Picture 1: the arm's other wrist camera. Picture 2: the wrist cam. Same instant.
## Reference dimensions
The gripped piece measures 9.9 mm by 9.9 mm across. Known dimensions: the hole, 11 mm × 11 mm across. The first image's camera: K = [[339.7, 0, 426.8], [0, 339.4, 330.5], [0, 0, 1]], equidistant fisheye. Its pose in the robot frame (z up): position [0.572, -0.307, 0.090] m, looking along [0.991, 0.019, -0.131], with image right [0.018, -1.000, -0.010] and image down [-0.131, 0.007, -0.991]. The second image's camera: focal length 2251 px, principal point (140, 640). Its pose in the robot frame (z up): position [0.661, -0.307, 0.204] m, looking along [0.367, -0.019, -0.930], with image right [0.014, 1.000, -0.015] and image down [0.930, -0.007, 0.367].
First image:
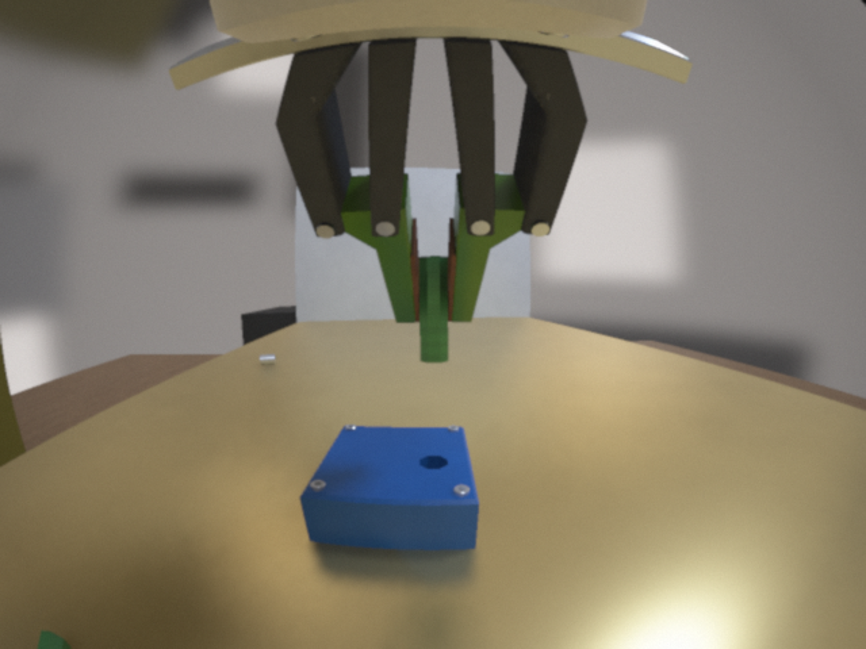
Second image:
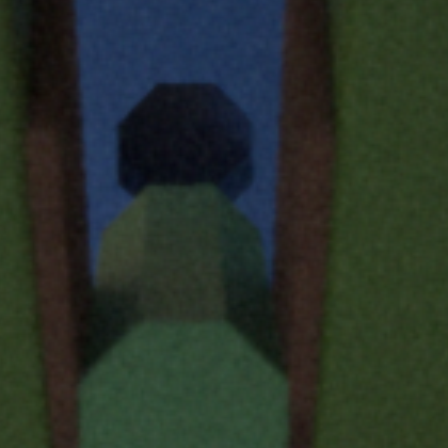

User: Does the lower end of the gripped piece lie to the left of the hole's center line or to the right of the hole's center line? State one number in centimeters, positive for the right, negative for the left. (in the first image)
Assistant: 0.04
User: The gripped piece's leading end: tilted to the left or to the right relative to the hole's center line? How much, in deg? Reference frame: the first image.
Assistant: 0°
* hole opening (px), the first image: (433, 462)
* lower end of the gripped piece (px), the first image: (434, 360)
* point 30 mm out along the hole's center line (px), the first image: (433, 390)
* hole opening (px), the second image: (185, 153)
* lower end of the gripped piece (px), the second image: (181, 264)
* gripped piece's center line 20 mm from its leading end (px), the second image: (182, 340)
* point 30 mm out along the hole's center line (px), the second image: (187, 227)
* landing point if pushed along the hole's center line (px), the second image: (180, 154)
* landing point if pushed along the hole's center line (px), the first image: (434, 462)
